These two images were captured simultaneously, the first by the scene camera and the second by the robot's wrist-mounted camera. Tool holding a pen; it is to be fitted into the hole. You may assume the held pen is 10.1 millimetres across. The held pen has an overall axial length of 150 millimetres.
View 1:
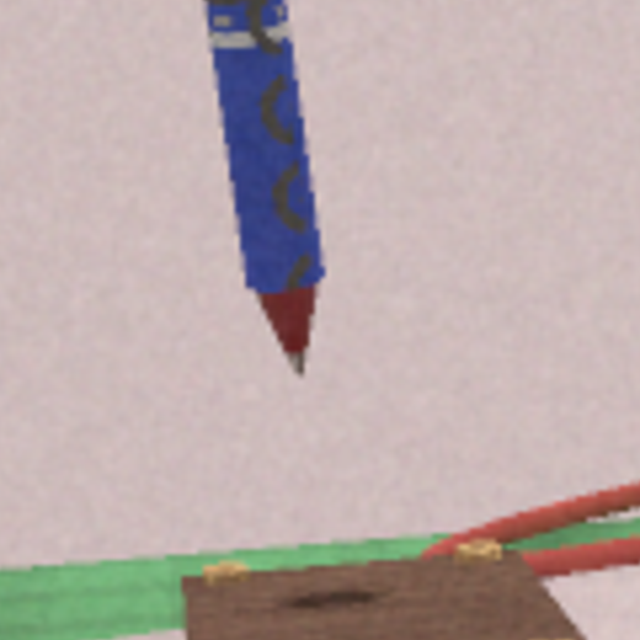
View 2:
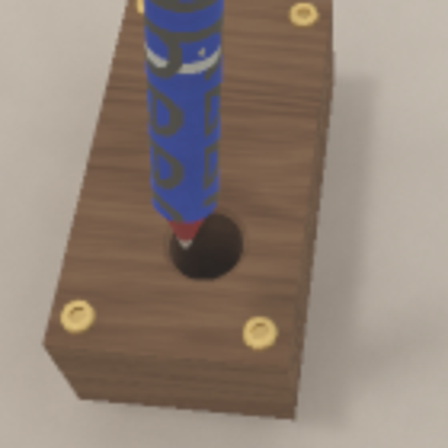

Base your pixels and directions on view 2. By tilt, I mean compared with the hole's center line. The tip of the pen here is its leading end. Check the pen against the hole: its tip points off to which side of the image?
Left
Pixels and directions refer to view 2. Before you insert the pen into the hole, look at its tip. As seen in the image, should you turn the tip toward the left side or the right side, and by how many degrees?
The right side, 9 degrees
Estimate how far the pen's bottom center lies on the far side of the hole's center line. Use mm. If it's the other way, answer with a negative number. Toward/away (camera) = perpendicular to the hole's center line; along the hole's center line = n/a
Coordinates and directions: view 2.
-12.1
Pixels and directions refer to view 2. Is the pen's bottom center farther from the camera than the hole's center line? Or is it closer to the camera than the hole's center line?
Closer
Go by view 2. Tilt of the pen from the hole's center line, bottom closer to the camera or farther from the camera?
Closer
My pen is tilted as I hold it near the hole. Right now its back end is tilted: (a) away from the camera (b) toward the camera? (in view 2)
a
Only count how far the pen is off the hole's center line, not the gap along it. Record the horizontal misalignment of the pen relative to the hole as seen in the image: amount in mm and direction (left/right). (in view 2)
3.4 mm left
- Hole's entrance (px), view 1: (332, 594)
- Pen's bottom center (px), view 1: (299, 374)
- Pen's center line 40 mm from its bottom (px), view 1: (255, 73)
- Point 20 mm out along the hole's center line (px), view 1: (322, 435)
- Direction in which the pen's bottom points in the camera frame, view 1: [0.11, 0.96, 0.25]
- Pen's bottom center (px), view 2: (185, 245)
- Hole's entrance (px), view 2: (205, 243)
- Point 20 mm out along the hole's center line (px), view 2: (192, 193)
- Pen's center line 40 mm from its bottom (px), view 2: (184, 71)
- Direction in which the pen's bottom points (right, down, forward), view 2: [-0.08, 0.68, 0.73]
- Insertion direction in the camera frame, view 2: [0.03, 0.54, 0.84]
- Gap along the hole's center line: 26.4 mm
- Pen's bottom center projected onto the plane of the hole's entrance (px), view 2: (204, 306)
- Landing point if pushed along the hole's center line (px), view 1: (311, 579)
